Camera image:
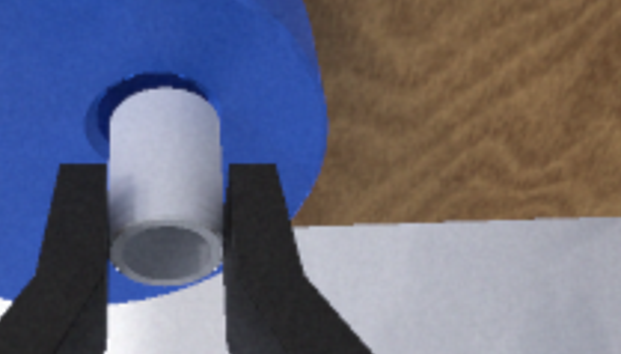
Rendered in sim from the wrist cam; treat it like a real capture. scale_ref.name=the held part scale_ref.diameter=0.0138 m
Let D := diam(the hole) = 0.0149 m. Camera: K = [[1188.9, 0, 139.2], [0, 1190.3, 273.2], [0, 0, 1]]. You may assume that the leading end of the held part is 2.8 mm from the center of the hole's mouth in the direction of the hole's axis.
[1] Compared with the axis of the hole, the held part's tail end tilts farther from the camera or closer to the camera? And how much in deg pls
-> Farther, 2°
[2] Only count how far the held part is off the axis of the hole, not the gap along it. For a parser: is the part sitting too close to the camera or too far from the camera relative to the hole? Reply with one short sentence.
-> It is too close to the camera.
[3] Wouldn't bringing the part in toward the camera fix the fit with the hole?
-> No
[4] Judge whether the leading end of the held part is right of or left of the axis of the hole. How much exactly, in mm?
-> Right, 1.3 mm
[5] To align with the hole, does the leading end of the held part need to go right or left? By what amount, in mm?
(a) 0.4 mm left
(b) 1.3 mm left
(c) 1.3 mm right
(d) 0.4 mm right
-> b
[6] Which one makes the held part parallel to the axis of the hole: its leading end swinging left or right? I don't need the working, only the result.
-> Left
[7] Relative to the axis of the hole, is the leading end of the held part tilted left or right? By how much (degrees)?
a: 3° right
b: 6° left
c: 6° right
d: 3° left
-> a
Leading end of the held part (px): (164, 127)
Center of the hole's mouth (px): (154, 124)
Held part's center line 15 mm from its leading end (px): (166, 220)
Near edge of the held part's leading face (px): (161, 88)
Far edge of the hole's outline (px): (157, 164)
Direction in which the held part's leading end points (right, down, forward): [0.00, -0.81, 0.59]
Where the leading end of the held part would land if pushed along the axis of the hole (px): (163, 111)
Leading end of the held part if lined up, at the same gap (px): (155, 140)
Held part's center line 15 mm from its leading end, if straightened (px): (171, 217)
